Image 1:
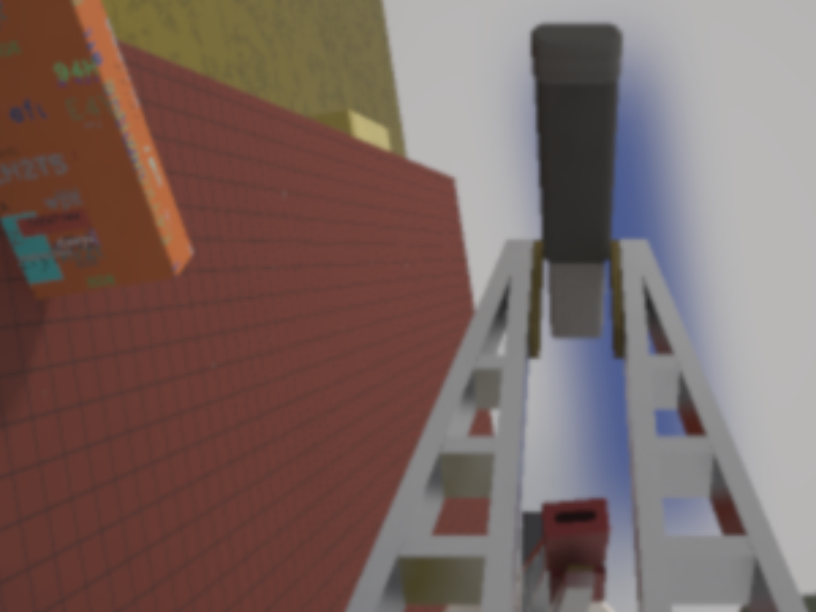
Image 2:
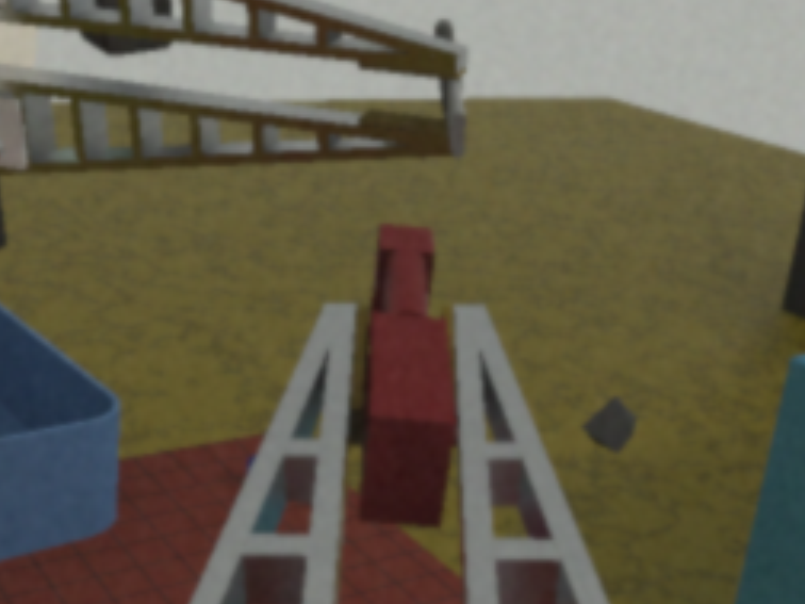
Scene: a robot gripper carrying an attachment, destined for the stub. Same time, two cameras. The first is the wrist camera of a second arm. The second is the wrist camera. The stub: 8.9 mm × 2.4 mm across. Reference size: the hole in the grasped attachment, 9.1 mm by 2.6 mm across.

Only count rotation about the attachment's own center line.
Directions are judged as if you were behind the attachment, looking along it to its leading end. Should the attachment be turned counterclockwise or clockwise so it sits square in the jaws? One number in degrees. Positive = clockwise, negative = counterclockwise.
-5
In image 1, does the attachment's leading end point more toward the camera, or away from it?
Toward
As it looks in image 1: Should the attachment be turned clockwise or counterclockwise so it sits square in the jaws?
Clockwise
